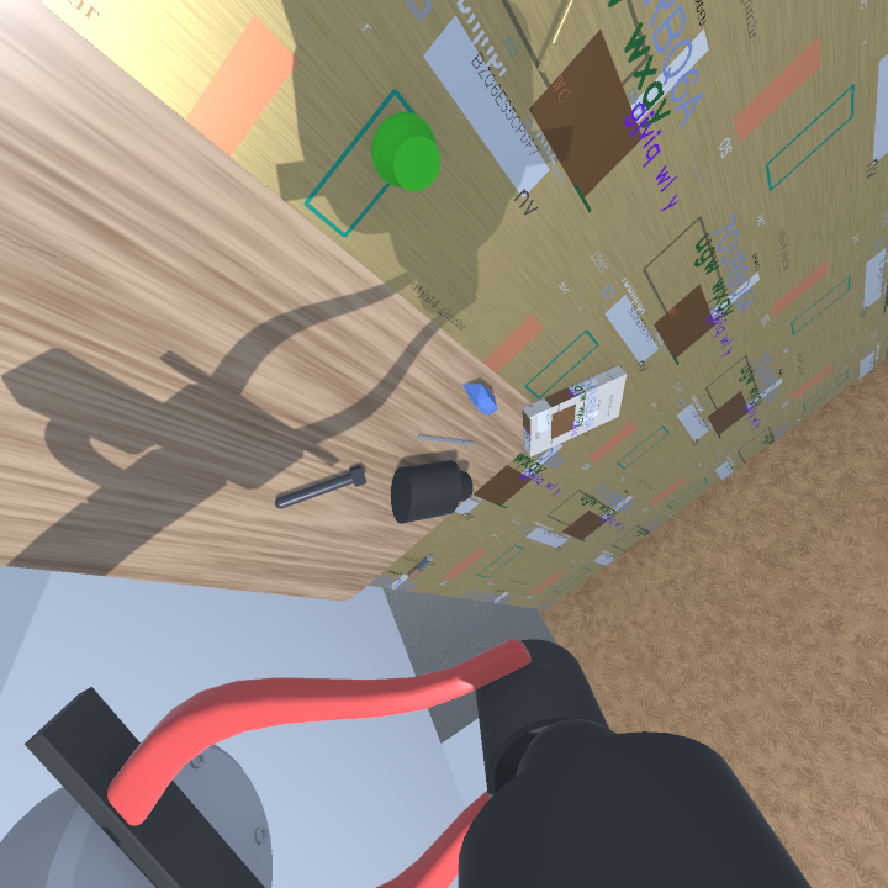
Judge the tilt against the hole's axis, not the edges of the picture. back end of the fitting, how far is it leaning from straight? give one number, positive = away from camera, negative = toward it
-2°

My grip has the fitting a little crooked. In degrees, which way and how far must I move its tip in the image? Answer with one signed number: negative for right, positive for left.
2°

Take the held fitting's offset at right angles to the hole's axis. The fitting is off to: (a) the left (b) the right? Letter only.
b

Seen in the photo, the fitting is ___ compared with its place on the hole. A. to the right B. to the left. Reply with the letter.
A

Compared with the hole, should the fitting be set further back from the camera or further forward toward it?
Further back

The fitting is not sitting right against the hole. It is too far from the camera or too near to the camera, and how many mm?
Too near to the camera, by 3 mm.

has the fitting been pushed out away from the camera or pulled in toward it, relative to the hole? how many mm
pulled in toward the camera, 3 mm
